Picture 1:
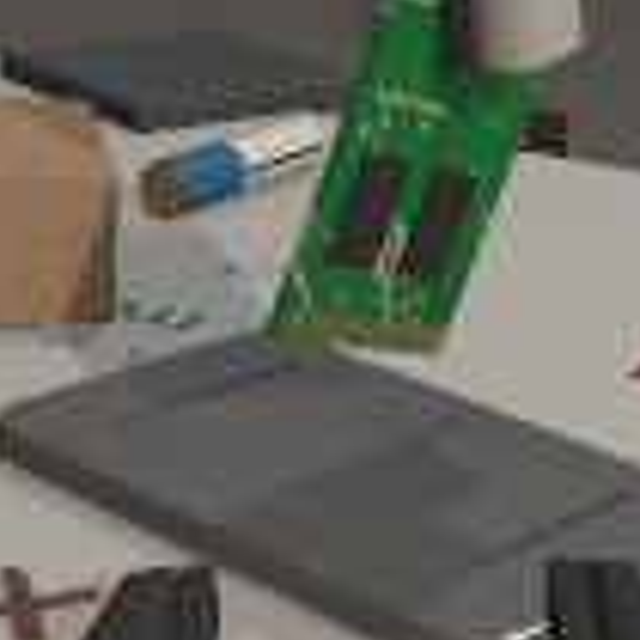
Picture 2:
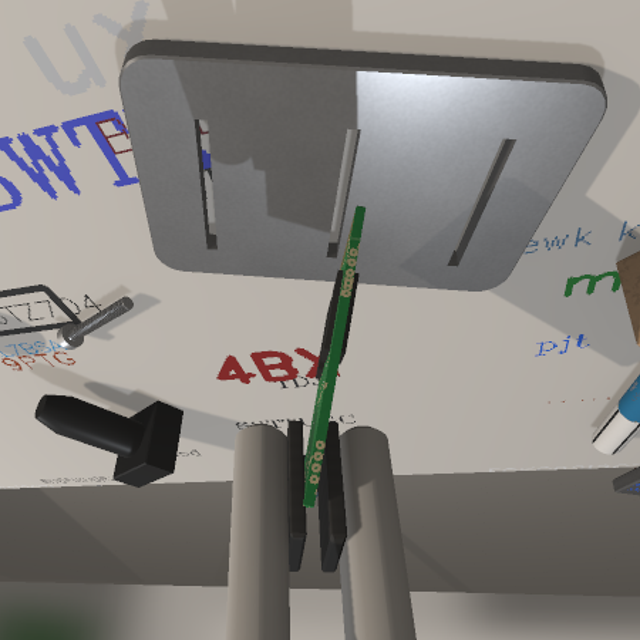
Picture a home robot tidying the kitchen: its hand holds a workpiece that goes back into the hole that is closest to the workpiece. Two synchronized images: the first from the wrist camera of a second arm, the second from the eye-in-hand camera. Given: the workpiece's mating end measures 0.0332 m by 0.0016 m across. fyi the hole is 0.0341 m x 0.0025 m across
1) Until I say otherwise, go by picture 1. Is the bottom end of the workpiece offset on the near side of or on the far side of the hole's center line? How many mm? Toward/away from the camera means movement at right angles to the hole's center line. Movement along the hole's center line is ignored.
near side, 0.9 mm
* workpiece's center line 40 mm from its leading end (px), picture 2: (313, 454)
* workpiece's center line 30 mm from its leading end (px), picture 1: (441, 114)
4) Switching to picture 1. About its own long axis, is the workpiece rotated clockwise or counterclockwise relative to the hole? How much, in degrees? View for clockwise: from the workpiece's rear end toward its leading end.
0 degrees
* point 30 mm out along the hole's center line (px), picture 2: (339, 320)
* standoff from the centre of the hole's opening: 15.1 mm
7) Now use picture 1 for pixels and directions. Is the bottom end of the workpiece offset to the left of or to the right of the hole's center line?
left
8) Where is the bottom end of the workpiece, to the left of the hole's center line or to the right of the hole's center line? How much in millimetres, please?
left, 2.6 mm
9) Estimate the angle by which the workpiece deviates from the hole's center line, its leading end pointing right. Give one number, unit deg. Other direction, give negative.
-16
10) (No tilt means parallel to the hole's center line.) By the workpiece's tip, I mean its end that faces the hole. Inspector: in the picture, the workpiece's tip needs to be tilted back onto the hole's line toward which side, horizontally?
Right
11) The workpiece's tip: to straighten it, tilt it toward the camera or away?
Away, by 10°.
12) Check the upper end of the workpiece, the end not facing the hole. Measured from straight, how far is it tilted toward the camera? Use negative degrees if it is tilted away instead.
-10°
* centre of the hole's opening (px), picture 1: (367, 457)
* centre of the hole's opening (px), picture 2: (341, 201)
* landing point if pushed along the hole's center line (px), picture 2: (349, 192)
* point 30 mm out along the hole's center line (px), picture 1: (385, 228)
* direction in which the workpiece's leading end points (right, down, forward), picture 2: [0.19, -0.97, 0.17]
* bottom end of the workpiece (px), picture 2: (349, 249)
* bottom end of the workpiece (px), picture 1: (354, 345)
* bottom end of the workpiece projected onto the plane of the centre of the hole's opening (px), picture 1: (346, 459)
